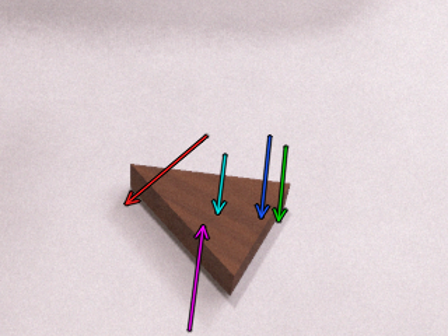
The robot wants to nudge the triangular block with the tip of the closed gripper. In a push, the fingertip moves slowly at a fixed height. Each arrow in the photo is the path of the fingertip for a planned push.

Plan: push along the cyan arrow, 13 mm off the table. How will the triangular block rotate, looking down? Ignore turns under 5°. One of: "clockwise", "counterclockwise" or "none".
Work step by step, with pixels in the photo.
The push goes from (225, 155) to (217, 212).
In the photo, it goes mostly down.
The center of mass is at (216, 217).
The push's line passes through the center of mass.
Pushing down, through the center of mass, slides it with almost no turn.
Answer: none
